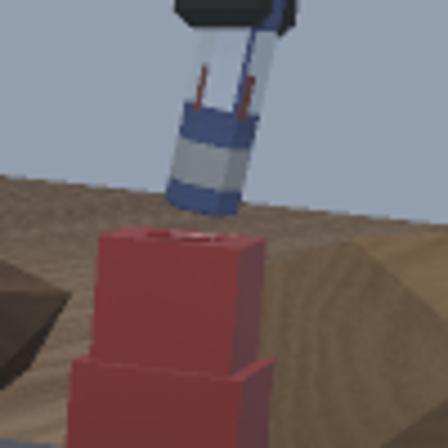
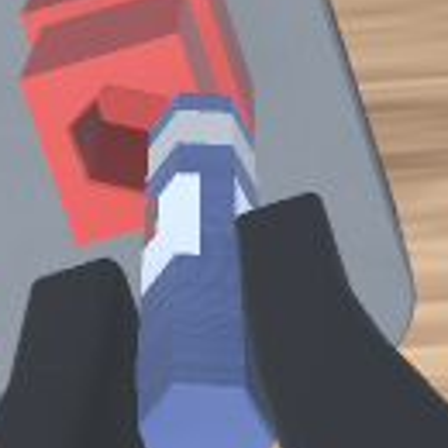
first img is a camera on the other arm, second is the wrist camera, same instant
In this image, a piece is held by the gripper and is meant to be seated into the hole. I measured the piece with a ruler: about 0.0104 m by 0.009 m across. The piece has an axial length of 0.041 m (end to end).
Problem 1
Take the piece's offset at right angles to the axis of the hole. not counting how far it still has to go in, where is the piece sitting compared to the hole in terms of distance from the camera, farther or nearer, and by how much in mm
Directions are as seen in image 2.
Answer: nearer, 3 mm
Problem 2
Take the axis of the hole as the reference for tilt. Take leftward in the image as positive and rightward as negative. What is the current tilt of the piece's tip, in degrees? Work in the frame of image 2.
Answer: 3°
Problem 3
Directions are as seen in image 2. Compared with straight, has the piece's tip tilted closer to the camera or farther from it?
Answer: Closer to the camera.
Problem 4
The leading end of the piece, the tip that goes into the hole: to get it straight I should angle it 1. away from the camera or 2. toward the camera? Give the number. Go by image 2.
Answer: 1
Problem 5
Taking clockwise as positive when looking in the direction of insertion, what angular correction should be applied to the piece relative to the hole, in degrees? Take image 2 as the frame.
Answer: 8°
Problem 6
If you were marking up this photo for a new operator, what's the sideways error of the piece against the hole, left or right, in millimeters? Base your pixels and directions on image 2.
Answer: Right, 7 mm
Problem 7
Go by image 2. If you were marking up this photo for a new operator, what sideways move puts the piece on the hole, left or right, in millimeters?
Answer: Left, 7 mm
